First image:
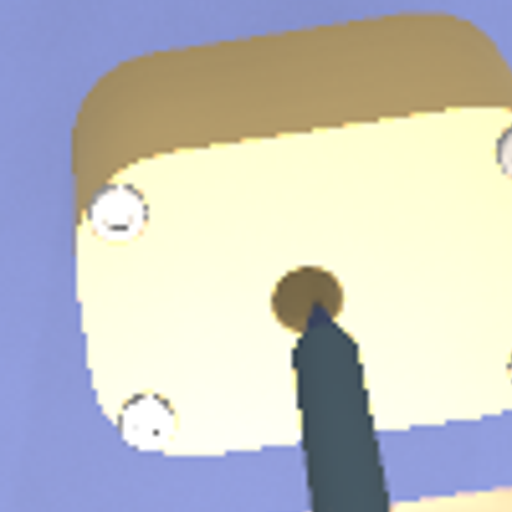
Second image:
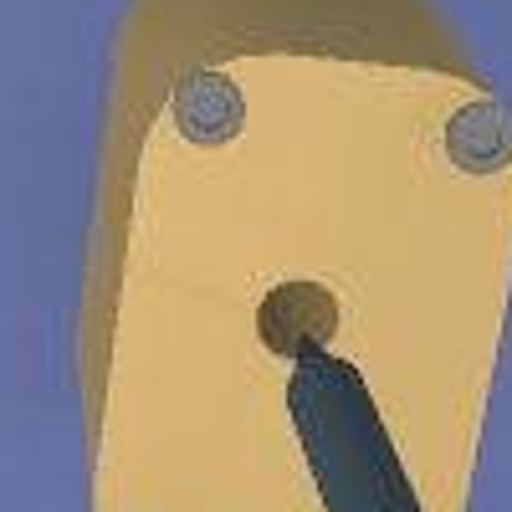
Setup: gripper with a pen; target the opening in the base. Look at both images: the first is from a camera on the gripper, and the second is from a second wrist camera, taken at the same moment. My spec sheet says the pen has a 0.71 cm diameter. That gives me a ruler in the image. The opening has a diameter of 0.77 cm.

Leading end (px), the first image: (316, 303)
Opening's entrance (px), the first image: (307, 300)
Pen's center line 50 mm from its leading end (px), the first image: (348, 495)
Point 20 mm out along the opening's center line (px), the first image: (326, 368)
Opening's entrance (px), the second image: (298, 320)
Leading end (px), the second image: (302, 337)
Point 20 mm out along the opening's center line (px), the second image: (323, 399)
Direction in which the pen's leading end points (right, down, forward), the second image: [-0.02, -0.41, 0.91]
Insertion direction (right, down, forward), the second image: [-0.01, -0.44, 0.90]
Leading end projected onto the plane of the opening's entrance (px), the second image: (300, 330)
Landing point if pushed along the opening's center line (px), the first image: (315, 296)

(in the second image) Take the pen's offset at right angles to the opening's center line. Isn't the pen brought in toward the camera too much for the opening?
No

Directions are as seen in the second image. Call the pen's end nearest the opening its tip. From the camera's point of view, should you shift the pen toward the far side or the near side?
The near side

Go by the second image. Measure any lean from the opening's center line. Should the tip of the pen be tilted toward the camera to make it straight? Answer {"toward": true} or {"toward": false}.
{"toward": true}

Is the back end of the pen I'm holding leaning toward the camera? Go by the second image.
Yes.

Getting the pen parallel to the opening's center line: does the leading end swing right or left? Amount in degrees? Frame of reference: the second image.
Right, 1 deg

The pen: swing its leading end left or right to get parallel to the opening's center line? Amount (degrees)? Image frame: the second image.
Right, 1 deg
